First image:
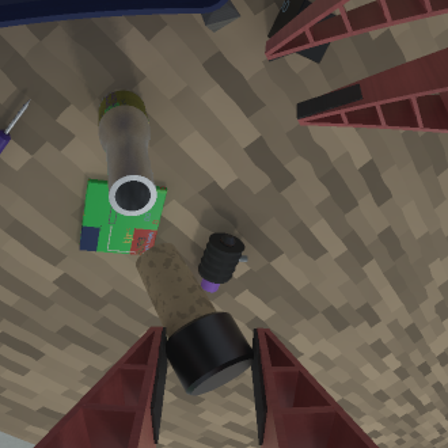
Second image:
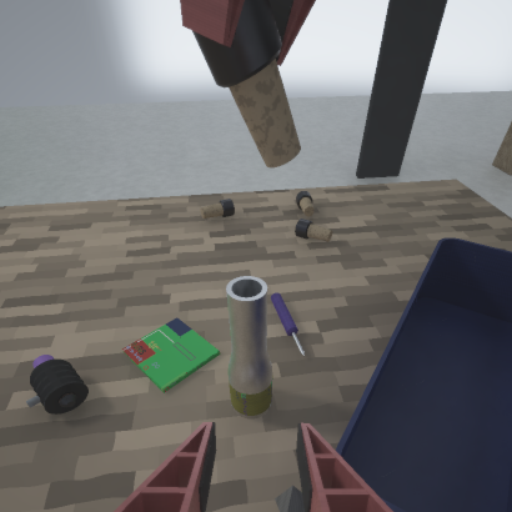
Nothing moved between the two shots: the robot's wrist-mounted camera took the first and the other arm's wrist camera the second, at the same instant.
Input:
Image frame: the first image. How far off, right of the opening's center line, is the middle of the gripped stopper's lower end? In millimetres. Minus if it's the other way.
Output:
4.2

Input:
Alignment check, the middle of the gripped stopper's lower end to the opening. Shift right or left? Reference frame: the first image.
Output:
left

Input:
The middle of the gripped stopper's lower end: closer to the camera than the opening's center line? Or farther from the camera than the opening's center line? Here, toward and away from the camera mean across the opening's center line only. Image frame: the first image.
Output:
closer

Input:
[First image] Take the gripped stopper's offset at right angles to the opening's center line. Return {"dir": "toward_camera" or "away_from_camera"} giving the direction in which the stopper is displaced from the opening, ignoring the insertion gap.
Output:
{"dir": "toward_camera"}

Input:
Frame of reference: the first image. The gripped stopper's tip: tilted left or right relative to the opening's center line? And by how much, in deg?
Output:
left, 16°

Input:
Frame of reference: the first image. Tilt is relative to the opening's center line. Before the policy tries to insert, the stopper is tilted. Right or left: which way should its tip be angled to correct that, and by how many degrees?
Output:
Right, 16 degrees

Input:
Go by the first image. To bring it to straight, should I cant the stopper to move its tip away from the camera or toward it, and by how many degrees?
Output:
Tip away from the camera, 20°

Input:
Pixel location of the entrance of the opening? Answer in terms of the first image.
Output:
(132,196)

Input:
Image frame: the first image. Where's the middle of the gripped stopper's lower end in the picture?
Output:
(155,257)

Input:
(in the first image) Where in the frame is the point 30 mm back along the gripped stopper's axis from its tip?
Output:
(206,349)

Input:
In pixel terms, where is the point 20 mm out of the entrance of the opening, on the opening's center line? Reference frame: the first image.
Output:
(137,225)

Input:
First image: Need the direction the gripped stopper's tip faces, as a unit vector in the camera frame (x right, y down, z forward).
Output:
[-0.48, -0.75, 0.46]

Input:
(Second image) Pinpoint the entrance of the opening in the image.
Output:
(246,288)

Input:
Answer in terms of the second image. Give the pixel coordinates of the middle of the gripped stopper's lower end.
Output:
(282,155)

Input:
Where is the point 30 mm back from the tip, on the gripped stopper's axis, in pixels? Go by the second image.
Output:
(239,42)

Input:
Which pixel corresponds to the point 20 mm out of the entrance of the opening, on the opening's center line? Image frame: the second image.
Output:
(245,250)

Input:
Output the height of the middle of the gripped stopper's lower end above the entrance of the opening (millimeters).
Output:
60.4 mm

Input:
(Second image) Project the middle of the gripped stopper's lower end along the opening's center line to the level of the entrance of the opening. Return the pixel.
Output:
(276,303)

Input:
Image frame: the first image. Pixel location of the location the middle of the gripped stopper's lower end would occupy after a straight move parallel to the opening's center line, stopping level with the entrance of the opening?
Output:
(137,156)

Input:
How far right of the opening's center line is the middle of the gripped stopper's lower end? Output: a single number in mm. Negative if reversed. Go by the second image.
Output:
13.9

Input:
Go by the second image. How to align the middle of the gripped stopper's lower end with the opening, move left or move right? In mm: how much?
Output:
left, 13.9 mm

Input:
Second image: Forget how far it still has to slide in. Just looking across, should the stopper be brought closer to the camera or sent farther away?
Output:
farther away
